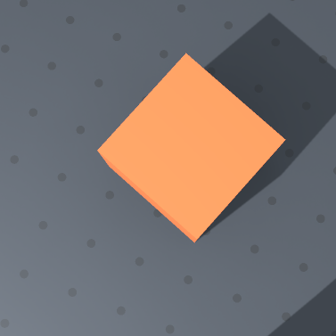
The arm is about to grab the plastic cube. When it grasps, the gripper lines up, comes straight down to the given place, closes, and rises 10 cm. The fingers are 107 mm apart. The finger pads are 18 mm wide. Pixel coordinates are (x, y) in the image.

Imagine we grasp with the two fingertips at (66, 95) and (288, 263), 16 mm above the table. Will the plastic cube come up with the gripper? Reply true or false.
true
